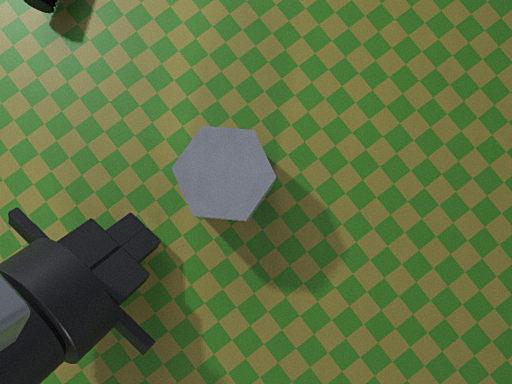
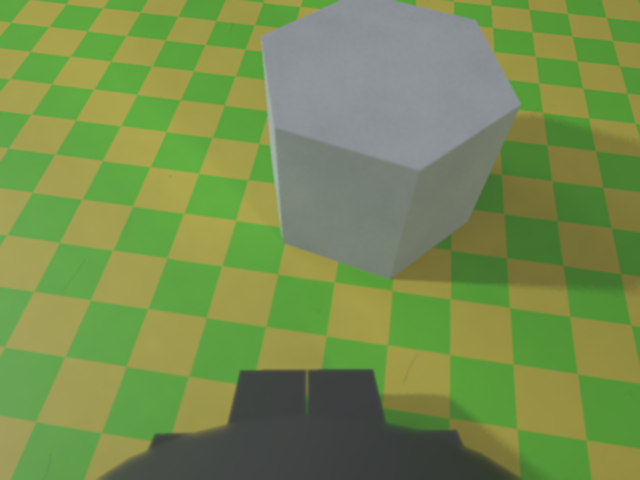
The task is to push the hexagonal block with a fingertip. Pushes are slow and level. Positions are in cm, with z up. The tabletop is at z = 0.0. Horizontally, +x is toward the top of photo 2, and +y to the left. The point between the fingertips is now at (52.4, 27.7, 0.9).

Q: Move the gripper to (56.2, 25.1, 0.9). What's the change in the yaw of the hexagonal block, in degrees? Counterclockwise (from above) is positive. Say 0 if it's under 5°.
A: 13

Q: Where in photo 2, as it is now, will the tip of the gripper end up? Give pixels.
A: (410, 237)

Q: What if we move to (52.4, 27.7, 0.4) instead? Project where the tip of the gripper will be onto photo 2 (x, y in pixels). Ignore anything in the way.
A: (306, 391)
